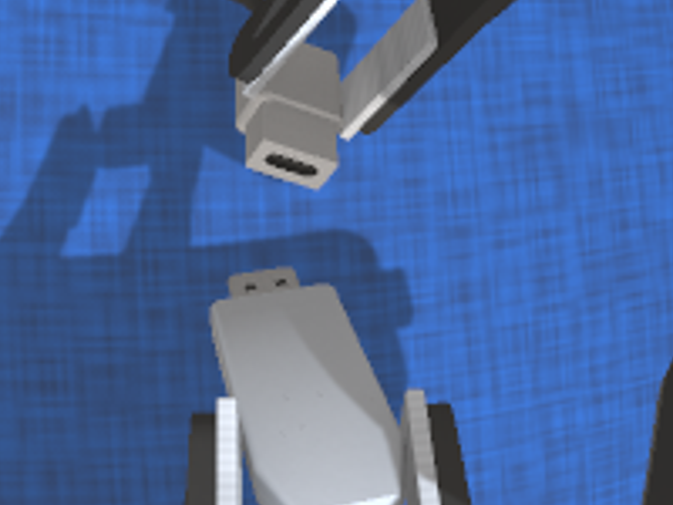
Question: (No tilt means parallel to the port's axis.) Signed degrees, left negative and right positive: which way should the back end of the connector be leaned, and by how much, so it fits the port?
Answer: -11°
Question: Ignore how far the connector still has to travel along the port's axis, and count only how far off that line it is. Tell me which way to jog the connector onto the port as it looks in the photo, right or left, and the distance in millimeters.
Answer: Right, 5 millimeters
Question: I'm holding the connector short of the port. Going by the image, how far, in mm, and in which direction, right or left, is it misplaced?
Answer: 5 mm, left
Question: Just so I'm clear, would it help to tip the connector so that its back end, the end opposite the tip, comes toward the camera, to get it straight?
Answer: No
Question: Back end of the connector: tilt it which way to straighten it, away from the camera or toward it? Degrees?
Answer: Away from the camera, 18°
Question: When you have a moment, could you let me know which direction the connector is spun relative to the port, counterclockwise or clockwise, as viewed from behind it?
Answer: Counterclockwise
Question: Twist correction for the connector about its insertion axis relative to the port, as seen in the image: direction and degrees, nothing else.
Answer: clockwise 28°
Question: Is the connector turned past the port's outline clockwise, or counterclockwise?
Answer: counterclockwise
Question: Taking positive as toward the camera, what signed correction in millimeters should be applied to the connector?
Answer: -8 mm
